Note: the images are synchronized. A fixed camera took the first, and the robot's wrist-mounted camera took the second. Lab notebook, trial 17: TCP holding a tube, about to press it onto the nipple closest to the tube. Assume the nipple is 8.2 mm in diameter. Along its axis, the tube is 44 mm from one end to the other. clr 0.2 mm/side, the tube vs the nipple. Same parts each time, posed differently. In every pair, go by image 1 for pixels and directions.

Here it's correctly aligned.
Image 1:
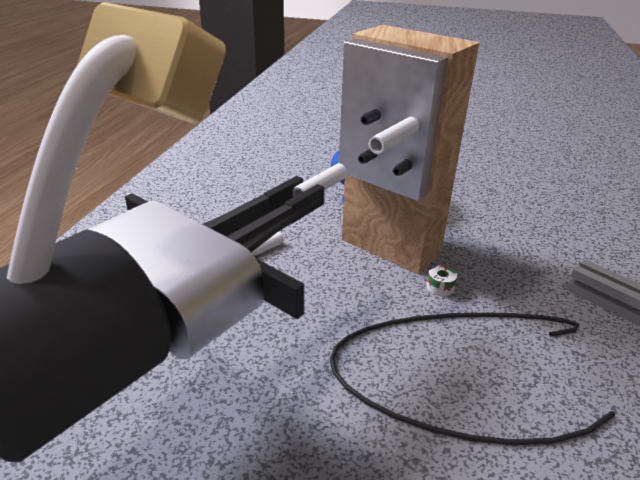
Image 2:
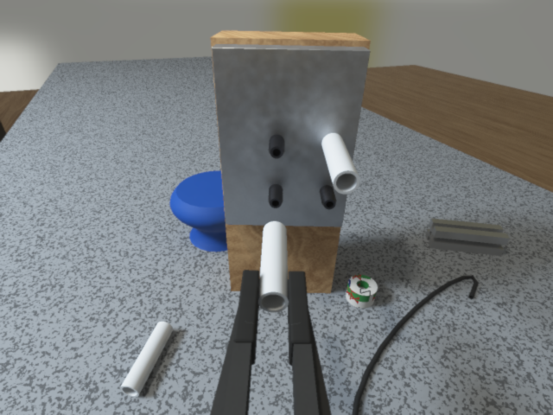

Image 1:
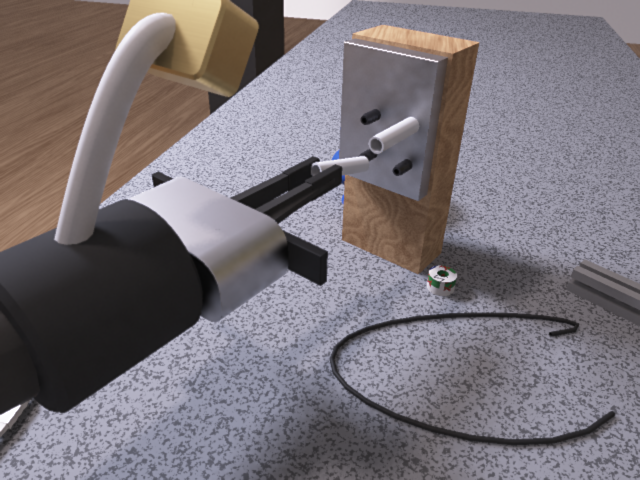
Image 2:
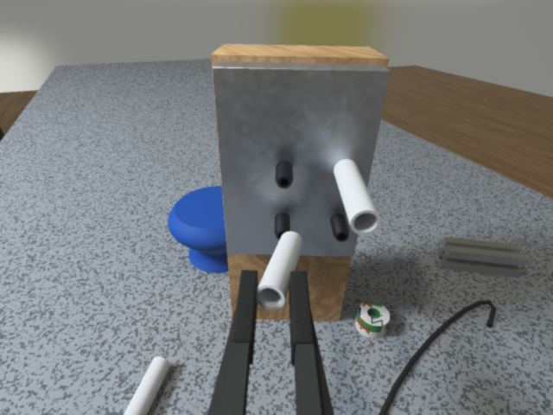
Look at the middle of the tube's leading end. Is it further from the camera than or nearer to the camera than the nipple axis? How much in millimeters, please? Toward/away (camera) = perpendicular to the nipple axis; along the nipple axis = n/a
nearer, 2.8 mm
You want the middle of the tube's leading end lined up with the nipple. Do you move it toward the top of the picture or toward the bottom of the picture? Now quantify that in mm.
up, 3.7 mm
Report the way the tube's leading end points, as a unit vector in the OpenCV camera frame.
[0.77, -0.19, 0.61]
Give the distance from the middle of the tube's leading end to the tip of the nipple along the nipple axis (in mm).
3.3 mm

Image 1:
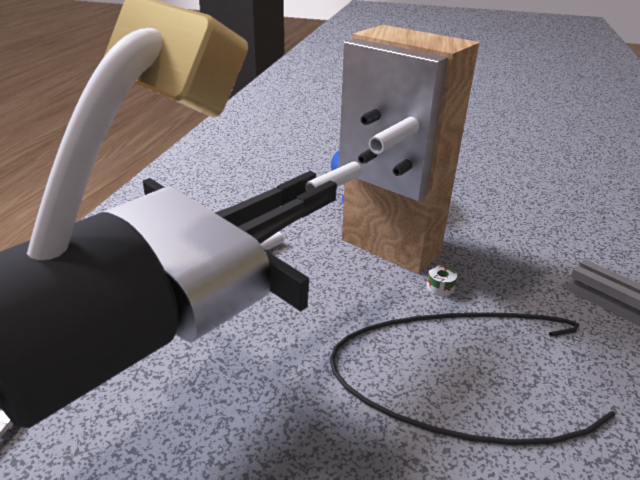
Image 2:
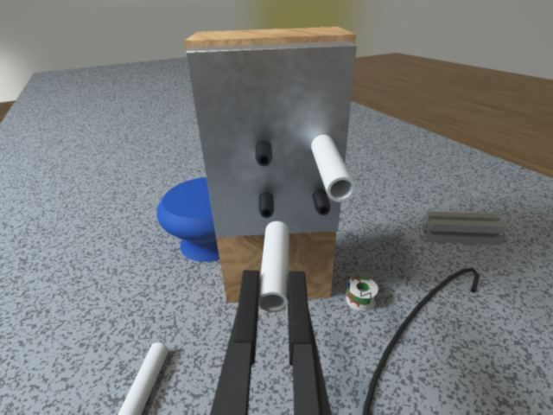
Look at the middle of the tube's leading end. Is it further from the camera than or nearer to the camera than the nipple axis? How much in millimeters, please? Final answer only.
nearer, 2.8 mm
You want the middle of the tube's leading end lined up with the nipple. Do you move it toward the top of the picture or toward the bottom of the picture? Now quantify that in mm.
up, 3.9 mm
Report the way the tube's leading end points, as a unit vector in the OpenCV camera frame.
[0.69, -0.38, 0.61]
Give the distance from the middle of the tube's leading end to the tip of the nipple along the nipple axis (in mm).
13.5 mm

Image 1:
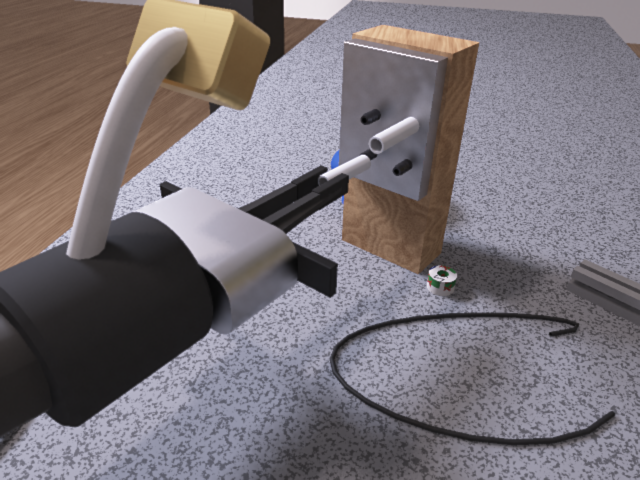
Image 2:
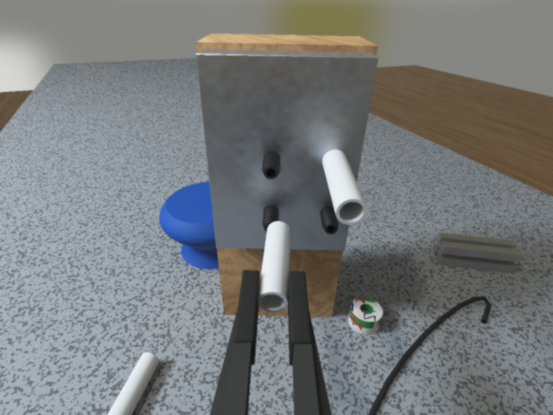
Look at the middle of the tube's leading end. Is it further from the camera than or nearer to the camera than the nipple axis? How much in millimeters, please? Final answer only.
nearer, 2.9 mm
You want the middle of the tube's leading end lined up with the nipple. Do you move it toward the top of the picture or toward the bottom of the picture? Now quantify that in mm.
up, 2.9 mm
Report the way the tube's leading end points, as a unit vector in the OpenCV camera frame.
[0.66, -0.41, 0.63]
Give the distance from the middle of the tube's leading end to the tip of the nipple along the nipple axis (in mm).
1.7 mm
